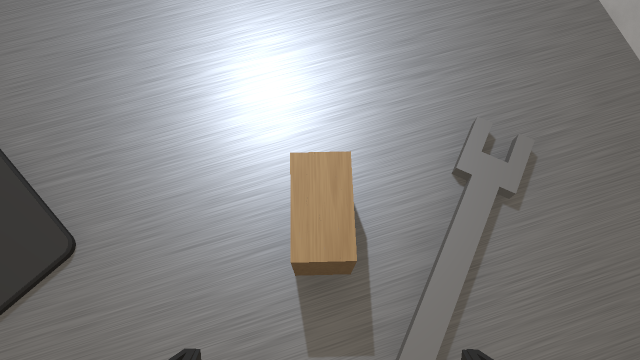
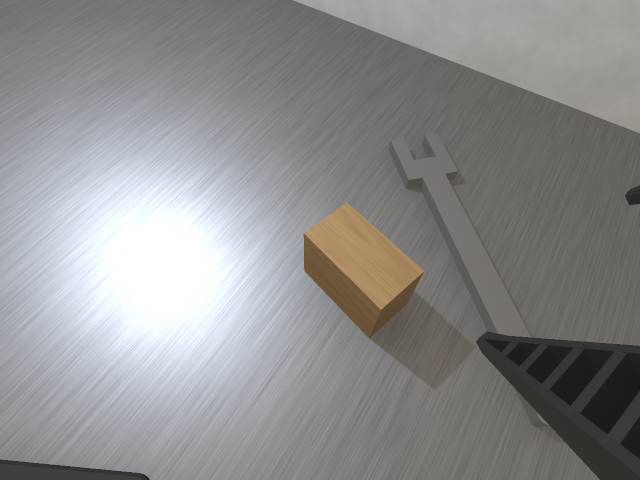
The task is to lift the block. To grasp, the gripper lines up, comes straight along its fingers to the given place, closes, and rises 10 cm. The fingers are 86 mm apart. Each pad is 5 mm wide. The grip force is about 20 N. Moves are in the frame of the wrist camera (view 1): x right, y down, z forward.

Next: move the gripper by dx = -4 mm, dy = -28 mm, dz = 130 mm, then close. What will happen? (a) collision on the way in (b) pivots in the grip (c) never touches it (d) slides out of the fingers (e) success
e
